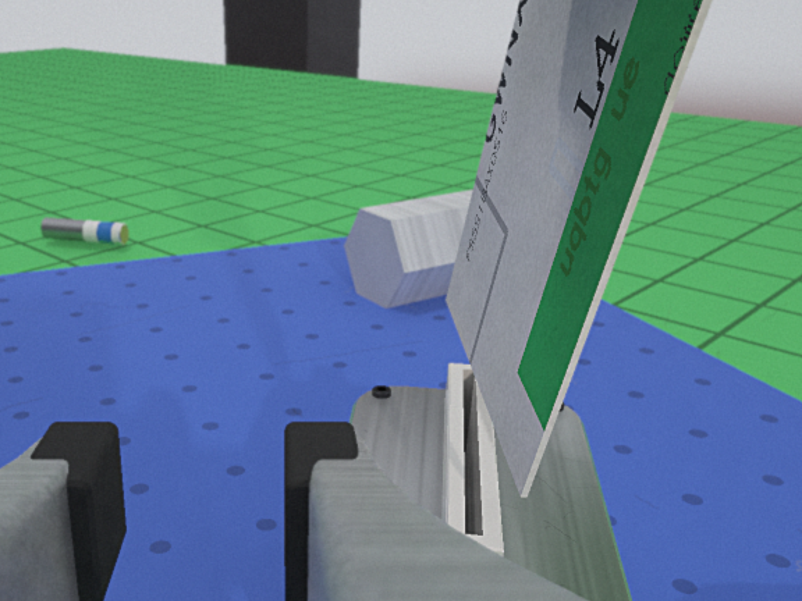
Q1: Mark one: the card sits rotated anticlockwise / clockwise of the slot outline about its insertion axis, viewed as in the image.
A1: anticlockwise
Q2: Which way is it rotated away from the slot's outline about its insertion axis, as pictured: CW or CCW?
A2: CCW
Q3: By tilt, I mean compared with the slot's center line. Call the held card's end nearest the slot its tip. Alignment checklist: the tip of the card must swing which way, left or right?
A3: right
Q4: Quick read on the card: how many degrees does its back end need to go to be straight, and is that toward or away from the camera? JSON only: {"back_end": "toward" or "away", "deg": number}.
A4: {"back_end": "away", "deg": 7}
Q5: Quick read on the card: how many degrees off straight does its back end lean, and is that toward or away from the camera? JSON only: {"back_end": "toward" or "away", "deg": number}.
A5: {"back_end": "toward", "deg": 7}
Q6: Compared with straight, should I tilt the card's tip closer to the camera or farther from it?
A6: Closer to the camera.
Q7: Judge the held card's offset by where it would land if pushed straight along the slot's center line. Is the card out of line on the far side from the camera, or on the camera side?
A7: On the camera side, 3 mm.
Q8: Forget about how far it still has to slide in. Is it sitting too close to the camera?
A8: Yes
